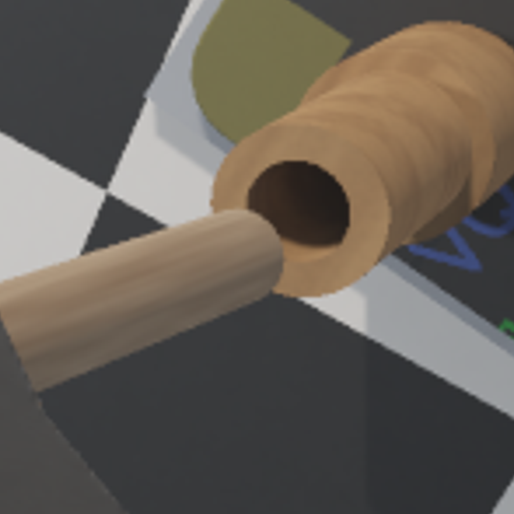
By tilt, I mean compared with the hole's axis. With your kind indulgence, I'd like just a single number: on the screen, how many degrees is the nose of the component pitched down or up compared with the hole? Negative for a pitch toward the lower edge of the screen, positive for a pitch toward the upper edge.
-4.5°

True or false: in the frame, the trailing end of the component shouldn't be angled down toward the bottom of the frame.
False

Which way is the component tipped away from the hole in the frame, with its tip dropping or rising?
dropping

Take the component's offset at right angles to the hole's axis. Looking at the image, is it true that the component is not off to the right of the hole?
No

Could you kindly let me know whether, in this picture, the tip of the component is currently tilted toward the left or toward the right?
The tip is tilted toward the right.

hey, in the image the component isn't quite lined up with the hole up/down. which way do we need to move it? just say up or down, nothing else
down

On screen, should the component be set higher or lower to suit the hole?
lower

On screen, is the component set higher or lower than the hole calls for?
higher
